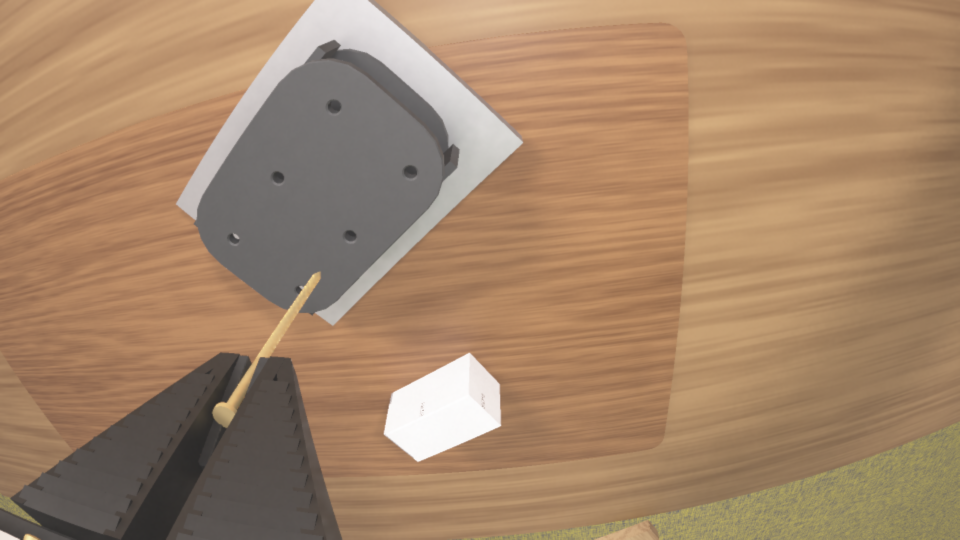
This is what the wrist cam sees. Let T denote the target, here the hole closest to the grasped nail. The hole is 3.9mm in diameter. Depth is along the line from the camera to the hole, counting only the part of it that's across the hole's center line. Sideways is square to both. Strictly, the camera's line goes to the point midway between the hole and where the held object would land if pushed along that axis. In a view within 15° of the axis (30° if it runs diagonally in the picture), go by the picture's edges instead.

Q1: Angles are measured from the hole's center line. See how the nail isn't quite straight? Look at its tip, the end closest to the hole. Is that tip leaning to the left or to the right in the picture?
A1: Right
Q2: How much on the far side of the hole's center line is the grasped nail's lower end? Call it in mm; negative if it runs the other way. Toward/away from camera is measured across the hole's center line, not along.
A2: -1.0
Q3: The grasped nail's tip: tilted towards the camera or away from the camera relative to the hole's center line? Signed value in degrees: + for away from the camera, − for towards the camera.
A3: +7.0
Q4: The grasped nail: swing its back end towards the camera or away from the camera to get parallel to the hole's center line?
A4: Away
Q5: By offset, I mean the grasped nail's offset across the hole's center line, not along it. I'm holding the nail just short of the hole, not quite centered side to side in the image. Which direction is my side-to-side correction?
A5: Rightward.
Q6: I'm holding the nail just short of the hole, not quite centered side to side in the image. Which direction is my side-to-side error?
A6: Leftward.
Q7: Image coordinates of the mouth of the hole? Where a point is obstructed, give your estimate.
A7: x=350, y=236
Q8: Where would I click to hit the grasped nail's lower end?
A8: x=320, y=272
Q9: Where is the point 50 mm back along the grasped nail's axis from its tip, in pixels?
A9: x=249, y=378
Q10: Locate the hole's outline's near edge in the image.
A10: x=352, y=232
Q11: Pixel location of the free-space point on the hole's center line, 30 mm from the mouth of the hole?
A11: x=325, y=290
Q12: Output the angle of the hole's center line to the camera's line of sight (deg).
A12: 31.2 degrees
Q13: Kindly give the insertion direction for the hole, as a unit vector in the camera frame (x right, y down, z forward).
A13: [0.00, -0.52, 0.85]
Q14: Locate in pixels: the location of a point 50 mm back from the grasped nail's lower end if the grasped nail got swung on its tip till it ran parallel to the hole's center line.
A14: x=257, y=406
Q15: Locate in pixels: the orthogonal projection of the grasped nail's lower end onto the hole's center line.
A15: x=330, y=280
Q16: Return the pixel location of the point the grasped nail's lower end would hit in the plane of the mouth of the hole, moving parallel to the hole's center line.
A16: x=341, y=229
